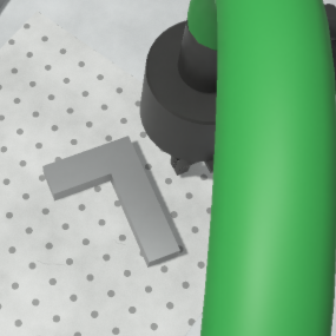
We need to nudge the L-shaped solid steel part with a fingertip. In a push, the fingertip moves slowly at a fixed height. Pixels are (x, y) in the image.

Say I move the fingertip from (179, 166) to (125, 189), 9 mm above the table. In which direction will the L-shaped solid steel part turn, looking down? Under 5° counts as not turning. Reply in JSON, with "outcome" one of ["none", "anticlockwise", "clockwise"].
{"outcome": "none"}
